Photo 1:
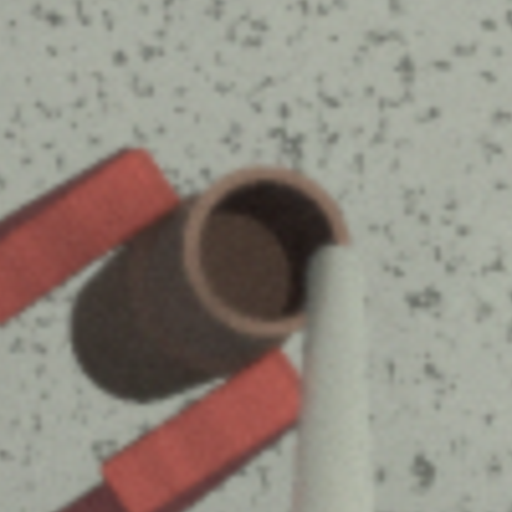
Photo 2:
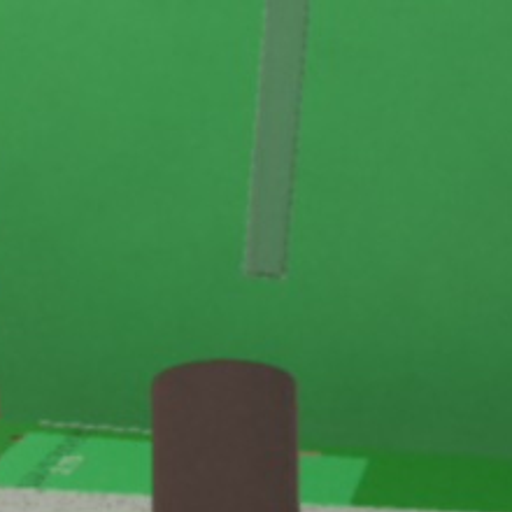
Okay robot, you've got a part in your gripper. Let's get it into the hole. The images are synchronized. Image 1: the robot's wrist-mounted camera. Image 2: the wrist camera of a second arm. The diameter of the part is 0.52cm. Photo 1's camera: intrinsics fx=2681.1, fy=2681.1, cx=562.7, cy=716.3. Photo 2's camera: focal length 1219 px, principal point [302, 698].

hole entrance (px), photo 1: [268, 250]
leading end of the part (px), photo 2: [264, 274]
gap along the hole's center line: 0.0146 m
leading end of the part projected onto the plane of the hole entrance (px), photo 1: [309, 284]
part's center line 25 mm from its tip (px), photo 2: [283, 53]
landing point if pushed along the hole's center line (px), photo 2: [266, 390]
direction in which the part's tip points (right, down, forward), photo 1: [-0.08, -0.31, 0.95]
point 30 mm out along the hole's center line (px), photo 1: [320, 218]
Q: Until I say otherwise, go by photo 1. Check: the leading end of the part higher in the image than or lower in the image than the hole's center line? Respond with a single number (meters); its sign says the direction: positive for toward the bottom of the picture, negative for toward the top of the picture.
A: 0.0033
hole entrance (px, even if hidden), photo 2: [224, 386]
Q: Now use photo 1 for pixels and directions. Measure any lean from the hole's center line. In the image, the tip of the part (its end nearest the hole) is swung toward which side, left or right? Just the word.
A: right
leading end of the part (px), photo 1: [335, 271]
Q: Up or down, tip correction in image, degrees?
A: Down 14.3°
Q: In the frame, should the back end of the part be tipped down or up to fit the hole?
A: up
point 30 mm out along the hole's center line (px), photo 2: [219, 146]
